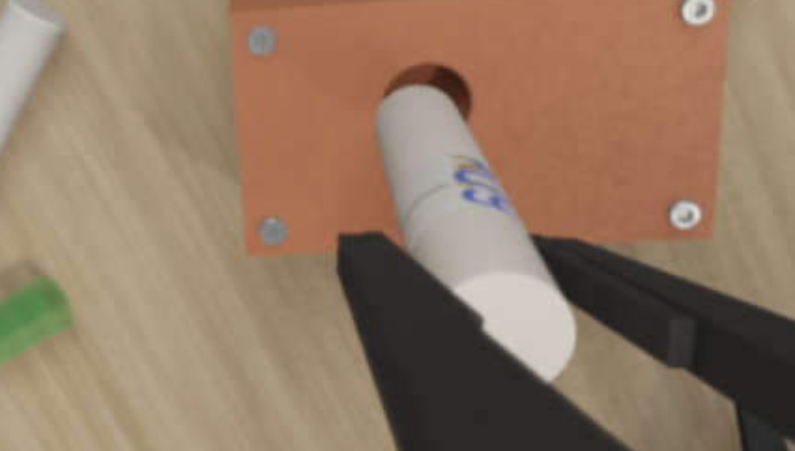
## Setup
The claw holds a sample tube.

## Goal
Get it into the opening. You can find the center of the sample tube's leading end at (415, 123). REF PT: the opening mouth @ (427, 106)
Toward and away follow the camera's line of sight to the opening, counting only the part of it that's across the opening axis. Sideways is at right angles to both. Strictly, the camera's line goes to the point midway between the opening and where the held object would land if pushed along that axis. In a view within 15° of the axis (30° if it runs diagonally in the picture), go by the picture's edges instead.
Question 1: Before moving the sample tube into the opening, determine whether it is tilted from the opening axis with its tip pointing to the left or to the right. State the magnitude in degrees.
1.2 deg right
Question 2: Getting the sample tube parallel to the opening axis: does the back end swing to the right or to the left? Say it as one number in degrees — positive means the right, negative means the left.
1.2
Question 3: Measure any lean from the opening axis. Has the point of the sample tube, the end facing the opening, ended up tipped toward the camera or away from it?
Away from it
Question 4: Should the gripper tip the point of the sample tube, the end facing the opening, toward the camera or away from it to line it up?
Toward the camera
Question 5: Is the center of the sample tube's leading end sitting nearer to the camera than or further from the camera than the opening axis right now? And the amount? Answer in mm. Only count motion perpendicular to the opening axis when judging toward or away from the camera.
2 mm nearer
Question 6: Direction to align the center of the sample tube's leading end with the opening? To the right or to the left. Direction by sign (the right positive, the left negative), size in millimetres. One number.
3
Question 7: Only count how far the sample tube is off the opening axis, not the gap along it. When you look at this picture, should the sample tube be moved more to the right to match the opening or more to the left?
right
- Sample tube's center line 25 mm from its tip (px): (434, 170)
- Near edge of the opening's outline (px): (408, 70)
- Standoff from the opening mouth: 13 mm
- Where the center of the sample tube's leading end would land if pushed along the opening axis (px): (405, 102)
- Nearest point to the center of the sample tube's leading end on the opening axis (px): (439, 127)
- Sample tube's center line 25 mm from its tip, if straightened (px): (441, 174)
